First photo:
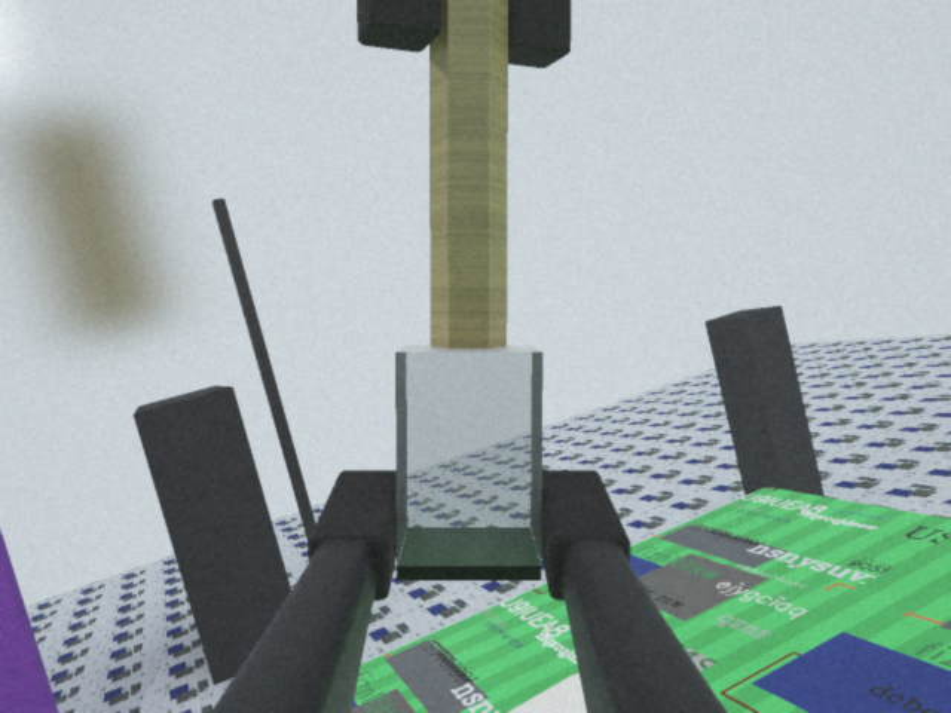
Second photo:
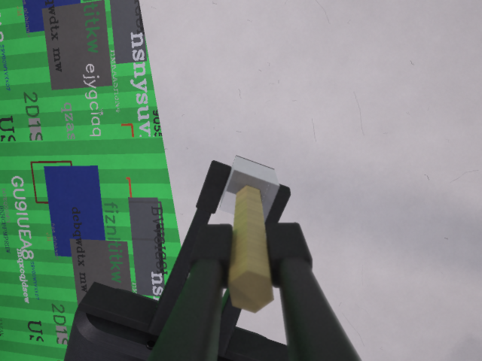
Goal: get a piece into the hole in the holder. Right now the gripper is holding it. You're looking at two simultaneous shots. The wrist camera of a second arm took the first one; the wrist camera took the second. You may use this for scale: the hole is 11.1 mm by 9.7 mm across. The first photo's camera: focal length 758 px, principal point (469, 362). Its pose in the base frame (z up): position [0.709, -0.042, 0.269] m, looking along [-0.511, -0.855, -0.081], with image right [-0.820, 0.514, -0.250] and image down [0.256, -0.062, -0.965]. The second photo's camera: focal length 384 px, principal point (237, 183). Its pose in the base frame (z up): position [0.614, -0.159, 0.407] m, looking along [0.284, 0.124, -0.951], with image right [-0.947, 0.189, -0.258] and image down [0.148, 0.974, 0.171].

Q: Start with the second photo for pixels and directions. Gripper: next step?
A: It's lined up and straight, so guide it straight in.
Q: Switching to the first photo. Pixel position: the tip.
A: (468, 346)
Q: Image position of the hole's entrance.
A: (469, 348)
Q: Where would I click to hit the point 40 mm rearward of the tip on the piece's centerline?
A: (468, 55)
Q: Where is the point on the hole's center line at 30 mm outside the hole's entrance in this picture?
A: (469, 131)
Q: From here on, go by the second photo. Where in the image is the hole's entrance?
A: (249, 197)
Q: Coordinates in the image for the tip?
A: (249, 197)
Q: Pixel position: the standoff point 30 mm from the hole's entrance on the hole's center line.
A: (249, 225)
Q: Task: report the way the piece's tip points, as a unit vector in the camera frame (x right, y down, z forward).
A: [0.02, -0.26, 0.97]
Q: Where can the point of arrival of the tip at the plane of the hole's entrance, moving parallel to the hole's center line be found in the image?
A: (249, 197)
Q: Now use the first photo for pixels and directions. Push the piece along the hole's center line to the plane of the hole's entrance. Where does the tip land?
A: (468, 348)
